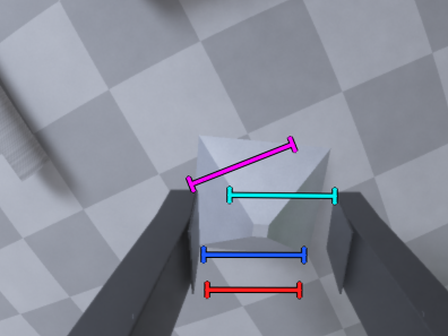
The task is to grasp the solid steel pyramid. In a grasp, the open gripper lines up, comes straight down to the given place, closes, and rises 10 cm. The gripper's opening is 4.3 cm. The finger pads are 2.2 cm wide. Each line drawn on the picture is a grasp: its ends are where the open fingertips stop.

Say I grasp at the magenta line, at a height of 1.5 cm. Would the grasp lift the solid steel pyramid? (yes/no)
no
